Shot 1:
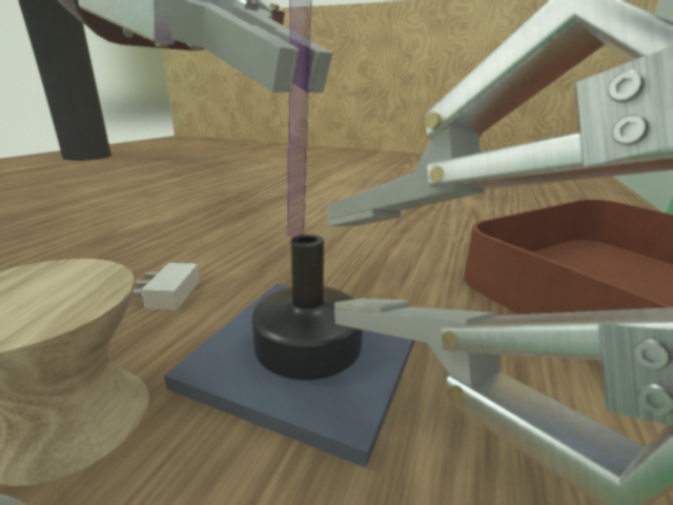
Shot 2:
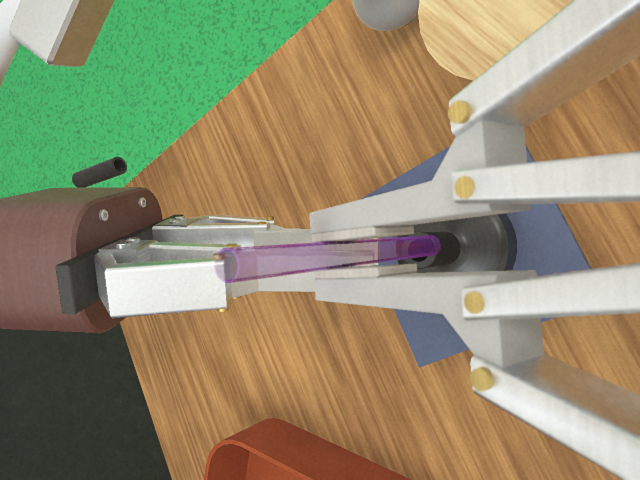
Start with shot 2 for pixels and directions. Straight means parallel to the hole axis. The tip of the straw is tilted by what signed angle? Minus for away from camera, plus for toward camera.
+3°

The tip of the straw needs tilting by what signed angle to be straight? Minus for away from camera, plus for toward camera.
-3°

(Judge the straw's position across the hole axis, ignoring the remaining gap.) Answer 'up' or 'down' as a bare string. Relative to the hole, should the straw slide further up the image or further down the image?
down

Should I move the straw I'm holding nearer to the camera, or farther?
I should move it farther.

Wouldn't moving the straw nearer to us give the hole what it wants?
No

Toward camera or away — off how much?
6 mm toward the camera.
